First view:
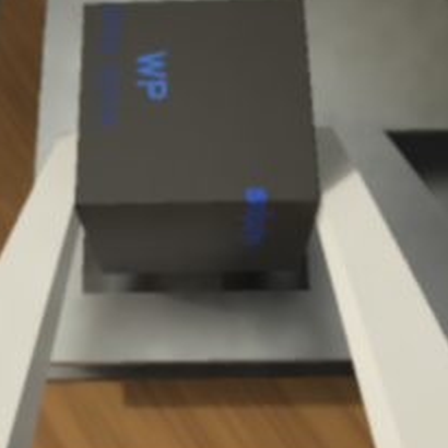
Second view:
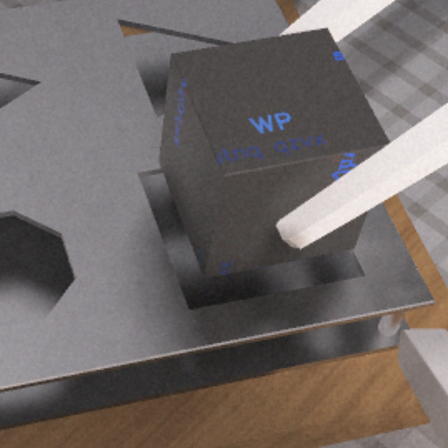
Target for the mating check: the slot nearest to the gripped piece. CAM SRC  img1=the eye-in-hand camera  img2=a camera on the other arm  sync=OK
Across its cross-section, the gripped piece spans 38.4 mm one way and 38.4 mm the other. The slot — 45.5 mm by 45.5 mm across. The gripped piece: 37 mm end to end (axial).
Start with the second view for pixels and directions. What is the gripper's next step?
It's lined up and straight, so slide it straight in.

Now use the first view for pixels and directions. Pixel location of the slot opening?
(193, 185)

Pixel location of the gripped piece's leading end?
(199, 181)

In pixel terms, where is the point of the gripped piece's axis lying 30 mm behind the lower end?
(195, 113)

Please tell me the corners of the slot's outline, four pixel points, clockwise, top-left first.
(89, 92), (295, 87), (310, 290), (81, 293)

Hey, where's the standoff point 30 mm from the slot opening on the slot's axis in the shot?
(190, 122)

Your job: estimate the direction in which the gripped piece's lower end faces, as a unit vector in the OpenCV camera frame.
[0.05, 0.42, 0.91]

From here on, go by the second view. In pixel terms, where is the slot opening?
(248, 222)

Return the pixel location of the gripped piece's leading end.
(253, 205)

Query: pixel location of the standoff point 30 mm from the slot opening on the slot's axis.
(268, 137)

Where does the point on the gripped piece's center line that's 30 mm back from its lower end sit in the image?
(273, 118)

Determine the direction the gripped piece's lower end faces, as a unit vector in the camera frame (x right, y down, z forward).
[-0.01, 0.54, 0.84]

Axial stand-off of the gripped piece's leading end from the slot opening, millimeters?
5 mm

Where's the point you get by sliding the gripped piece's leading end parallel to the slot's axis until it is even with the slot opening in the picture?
(250, 218)

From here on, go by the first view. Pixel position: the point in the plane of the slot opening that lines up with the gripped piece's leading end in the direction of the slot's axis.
(199, 190)

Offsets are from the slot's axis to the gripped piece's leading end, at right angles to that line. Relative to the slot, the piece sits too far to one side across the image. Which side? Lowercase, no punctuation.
right

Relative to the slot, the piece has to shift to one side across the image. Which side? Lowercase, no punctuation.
left
